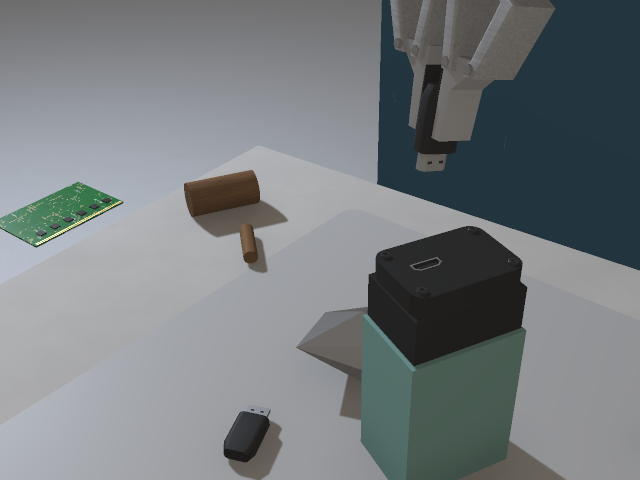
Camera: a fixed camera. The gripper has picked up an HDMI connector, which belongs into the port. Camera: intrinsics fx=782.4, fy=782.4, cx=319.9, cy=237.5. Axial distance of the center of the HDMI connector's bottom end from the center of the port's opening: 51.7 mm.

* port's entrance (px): x=426, y=264
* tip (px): x=431, y=169
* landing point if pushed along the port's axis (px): x=424, y=264
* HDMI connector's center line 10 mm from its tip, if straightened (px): x=432, y=149
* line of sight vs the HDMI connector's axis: 73°

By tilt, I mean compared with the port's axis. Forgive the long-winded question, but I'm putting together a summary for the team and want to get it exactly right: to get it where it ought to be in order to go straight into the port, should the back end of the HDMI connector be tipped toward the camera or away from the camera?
Toward

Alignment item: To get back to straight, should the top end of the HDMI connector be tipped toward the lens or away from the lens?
The top end should be tipped 10° toward the lens.

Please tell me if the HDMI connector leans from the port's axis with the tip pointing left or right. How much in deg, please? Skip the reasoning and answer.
6° left

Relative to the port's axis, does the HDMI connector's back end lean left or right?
right
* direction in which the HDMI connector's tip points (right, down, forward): [-0.11, 0.91, 0.39]
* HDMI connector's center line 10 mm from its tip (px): x=434, y=148
